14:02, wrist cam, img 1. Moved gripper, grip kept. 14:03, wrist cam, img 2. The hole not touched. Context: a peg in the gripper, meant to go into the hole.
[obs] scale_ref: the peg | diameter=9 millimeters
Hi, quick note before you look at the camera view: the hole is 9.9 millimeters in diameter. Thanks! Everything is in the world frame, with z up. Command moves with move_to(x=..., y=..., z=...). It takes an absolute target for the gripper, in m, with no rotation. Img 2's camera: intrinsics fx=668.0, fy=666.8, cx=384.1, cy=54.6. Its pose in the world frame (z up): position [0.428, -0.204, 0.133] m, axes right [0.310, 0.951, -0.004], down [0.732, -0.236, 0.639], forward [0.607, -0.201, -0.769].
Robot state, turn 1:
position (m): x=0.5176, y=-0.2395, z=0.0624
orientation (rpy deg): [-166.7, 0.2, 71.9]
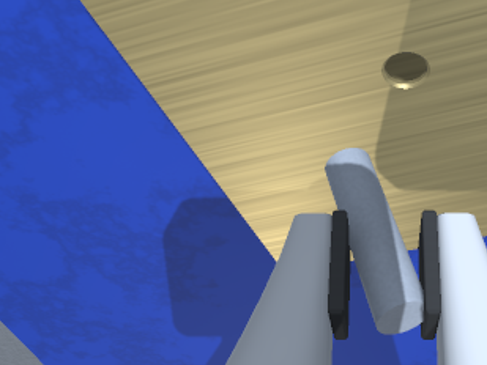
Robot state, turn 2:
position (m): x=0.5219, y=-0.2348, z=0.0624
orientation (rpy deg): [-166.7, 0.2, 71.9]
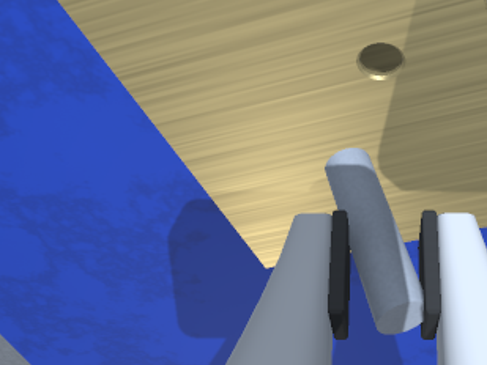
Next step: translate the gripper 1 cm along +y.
move_to(x=0.5219, y=-0.2248, z=0.0624)
